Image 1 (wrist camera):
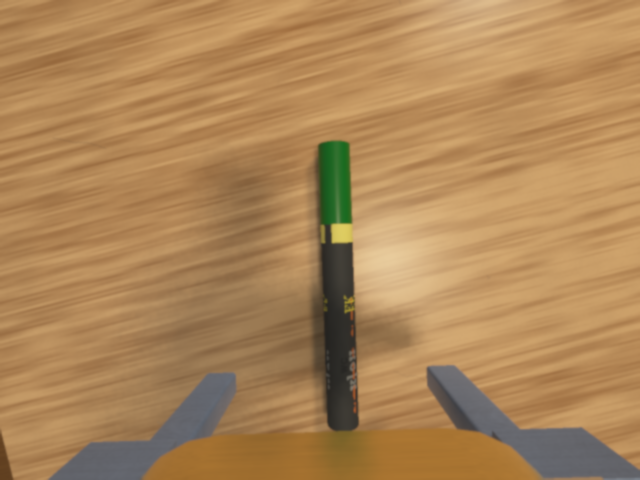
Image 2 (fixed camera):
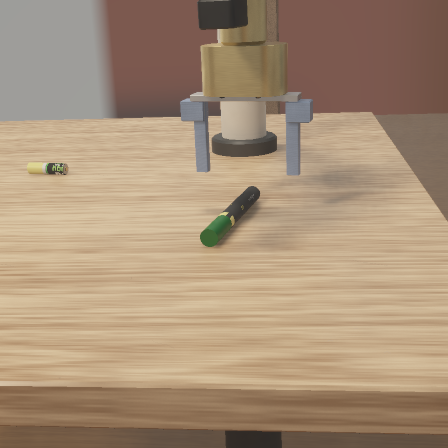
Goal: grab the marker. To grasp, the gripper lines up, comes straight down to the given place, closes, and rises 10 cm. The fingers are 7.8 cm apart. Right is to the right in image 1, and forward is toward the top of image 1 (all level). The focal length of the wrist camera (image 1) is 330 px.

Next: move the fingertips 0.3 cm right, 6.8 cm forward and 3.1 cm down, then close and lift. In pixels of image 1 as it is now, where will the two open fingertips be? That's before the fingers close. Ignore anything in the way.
(258, 221) and (413, 215)

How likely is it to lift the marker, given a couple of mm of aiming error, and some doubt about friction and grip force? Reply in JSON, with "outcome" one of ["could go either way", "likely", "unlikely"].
{"outcome": "likely"}

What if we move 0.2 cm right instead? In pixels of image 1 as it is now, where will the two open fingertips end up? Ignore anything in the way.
(241, 383) and (431, 376)

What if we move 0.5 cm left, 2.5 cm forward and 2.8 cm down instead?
(241, 307) and (399, 301)

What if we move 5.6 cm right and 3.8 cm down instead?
(363, 352) and (513, 347)

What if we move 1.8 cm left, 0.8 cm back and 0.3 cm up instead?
(189, 405) and (383, 399)
